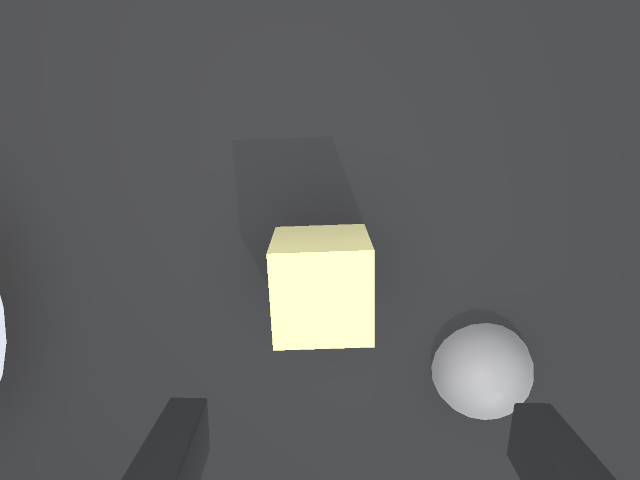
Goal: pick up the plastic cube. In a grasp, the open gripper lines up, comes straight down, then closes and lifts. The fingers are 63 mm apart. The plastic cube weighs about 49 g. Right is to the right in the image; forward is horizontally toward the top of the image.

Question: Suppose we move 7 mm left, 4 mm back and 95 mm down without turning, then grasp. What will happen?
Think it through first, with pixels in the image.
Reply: Open fingertips: [245, 278] and [400, 281]
Their height above the table: 17 mm
Way in: clear.
The fingers overlap it by 21 mm from their tips.
Width at the pads: 38 mm
Once gripped, the pads press on it head-on.
Weight: about 49 g
Center of mass: [321, 282], 0 mm horizontally from the middle of where it's gripped
The pads can hold that.
Answer: It's held firmly, and lifts cleanly.
